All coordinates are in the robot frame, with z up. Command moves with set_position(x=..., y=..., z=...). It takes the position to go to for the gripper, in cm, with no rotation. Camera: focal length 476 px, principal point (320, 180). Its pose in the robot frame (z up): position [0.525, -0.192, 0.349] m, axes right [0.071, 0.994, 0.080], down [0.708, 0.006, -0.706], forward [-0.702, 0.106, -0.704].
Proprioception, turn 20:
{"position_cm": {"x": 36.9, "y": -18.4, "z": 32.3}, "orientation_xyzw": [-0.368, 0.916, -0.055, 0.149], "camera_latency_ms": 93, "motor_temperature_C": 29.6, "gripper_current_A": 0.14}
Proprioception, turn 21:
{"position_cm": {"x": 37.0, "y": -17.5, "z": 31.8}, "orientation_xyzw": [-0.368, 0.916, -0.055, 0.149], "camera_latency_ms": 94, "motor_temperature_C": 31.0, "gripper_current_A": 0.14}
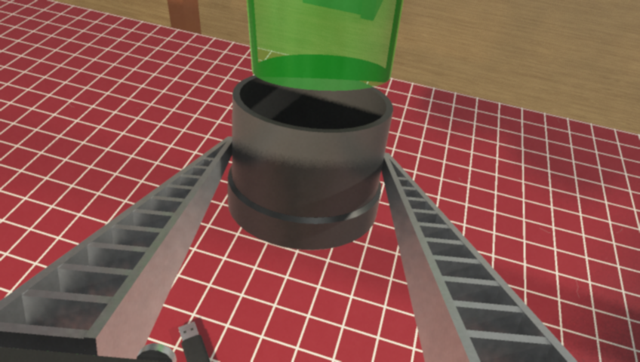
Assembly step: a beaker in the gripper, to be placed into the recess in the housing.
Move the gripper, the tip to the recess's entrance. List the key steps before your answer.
Now at {"x": 37.0, "y": -17.5, "z": 31.8}
Move by {"x": 0.1, "y": -0.2, "z": -1.0}
x: 37.0 + 0.1 = 37.1
y: -17.5 - 0.2 = -17.7
z: 31.8 - 1.0 = 30.8
Answer: set_position(x=37.1, y=-17.7, z=30.8)
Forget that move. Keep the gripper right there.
set_position(x=37.0, y=-17.5, z=31.8)
